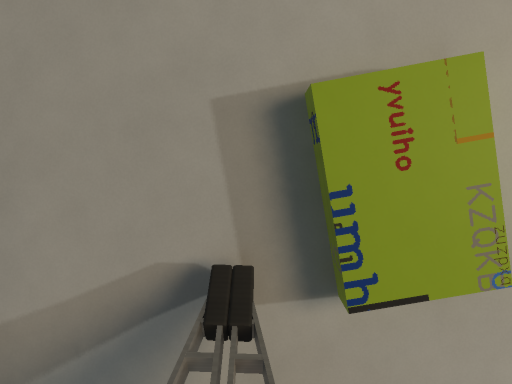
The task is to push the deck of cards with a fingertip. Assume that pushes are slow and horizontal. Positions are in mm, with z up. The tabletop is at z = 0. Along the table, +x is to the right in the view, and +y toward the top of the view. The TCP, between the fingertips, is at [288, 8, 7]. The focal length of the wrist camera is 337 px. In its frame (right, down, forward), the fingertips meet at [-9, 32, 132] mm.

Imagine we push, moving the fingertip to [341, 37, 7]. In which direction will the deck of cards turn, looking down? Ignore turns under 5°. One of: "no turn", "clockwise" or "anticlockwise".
no turn

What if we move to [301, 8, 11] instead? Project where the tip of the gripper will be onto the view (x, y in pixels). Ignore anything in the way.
[266, 277]
